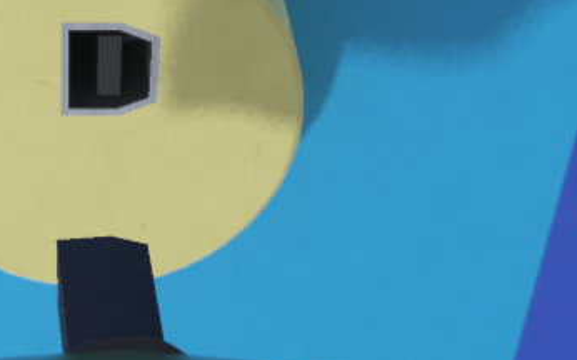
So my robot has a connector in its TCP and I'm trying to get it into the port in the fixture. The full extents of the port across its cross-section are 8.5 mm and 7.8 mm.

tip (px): [101, 269]
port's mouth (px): [109, 70]
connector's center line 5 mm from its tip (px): [107, 314]
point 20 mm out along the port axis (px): [114, 189]
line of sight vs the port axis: 30°
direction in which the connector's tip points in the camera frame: [-0.06, -0.77, 0.64]
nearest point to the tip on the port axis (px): [117, 253]
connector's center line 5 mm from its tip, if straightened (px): [102, 308]
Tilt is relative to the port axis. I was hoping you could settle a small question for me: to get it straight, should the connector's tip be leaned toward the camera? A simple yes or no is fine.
No
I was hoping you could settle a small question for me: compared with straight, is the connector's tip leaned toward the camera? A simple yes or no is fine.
Yes
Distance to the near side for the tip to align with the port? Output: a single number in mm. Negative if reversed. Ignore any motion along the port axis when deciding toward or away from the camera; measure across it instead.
2
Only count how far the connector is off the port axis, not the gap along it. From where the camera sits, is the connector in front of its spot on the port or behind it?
behind
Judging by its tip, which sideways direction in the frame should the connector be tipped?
Right
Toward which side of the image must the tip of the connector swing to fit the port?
Right
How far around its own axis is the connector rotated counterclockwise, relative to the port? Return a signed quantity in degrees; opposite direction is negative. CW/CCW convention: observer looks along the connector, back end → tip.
1
